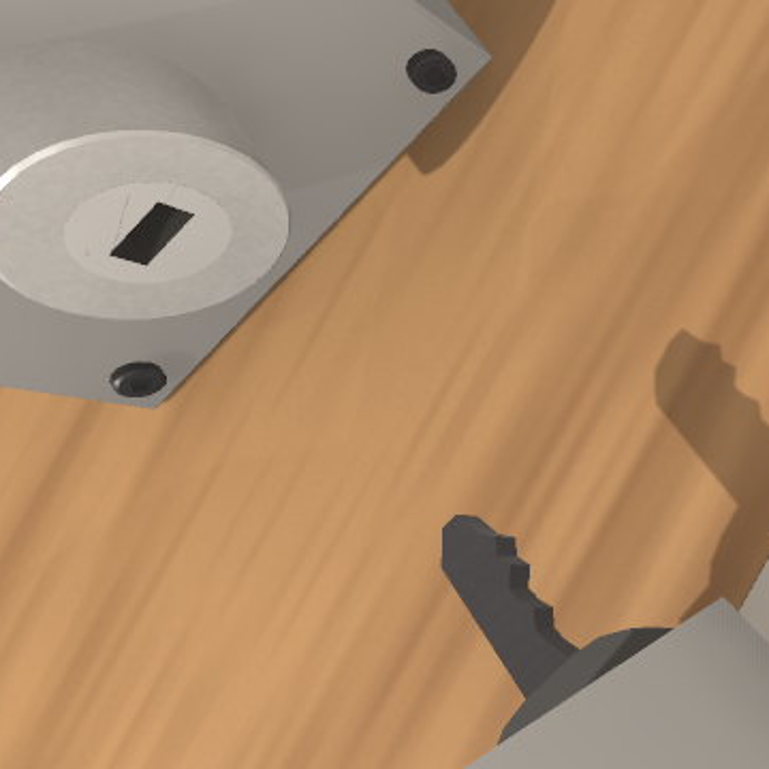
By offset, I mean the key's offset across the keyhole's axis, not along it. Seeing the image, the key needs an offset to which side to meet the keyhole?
The left
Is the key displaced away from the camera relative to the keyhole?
Yes
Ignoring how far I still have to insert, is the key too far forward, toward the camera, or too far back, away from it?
It's too far back.
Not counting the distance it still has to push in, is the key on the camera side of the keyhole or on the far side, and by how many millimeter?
On the far side, 5.3 mm.
